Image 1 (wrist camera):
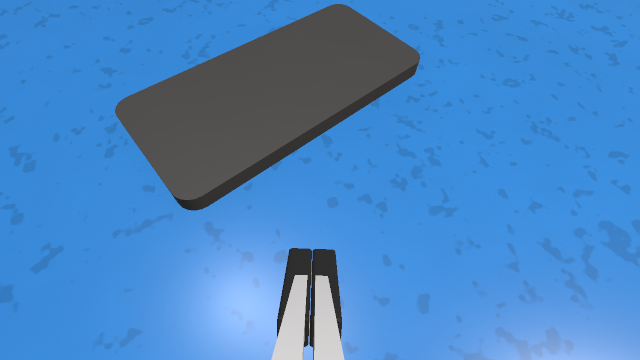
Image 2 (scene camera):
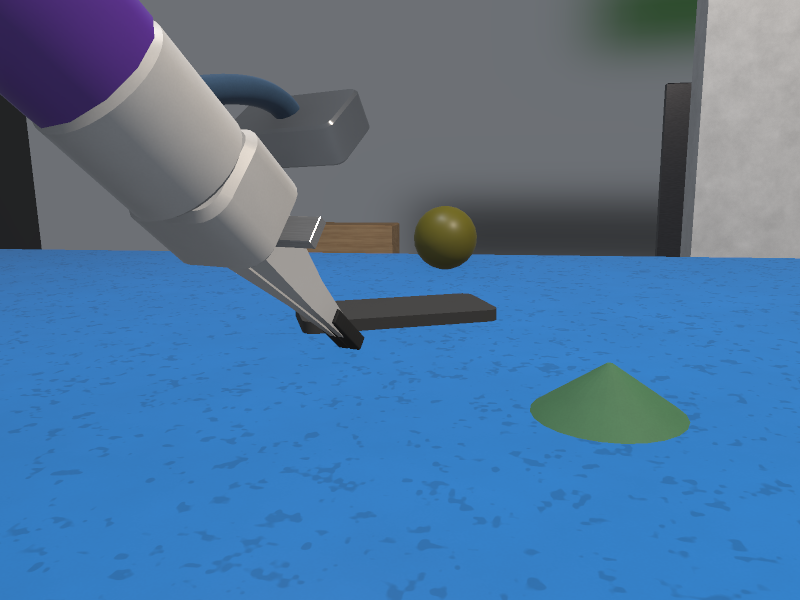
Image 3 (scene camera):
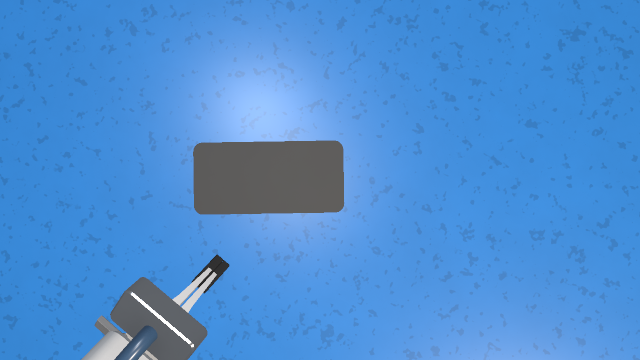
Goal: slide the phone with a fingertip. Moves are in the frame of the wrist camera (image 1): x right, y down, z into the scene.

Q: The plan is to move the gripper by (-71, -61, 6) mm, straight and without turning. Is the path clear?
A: Yes

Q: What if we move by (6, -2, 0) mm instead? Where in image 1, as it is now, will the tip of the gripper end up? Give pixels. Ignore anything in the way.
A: (328, 254)

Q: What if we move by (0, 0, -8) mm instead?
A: (311, 265)
